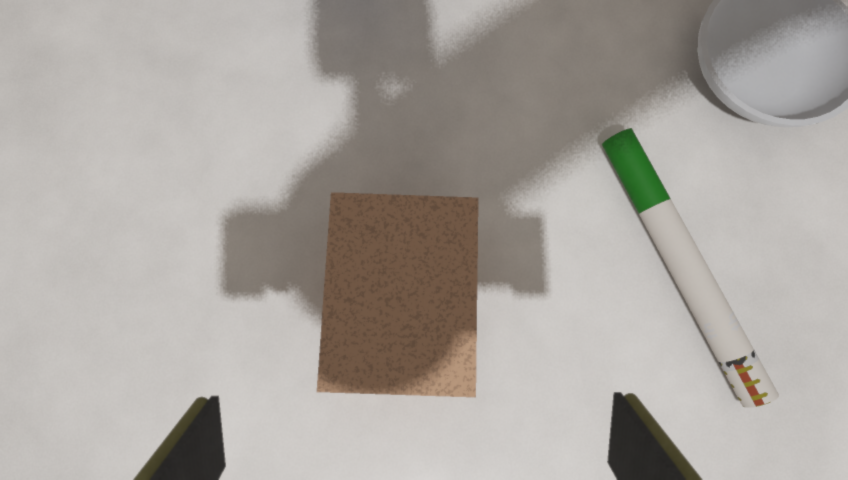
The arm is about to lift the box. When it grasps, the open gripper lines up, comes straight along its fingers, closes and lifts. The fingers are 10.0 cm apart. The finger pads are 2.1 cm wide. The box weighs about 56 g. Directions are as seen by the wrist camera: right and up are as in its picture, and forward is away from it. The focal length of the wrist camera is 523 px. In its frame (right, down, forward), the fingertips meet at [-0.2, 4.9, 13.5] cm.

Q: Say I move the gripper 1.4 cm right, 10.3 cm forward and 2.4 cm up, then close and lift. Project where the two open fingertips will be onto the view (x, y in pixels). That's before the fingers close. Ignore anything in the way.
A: [340, 295] and [559, 294]

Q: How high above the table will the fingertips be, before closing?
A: 1.7 cm

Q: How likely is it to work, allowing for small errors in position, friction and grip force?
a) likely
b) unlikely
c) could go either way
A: b

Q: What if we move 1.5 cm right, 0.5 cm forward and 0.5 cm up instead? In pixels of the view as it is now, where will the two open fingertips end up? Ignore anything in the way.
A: [284, 406] and [657, 403]

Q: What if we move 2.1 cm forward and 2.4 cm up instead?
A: [249, 324] and [585, 321]

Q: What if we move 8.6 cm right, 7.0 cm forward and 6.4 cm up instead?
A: [510, 200] and [764, 200]

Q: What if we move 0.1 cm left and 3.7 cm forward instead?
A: [264, 389] and [566, 386]

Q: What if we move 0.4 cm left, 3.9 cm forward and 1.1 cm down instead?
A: [255, 422] and [556, 419]

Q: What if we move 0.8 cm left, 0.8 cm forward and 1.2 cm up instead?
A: [204, 375] and [568, 372]
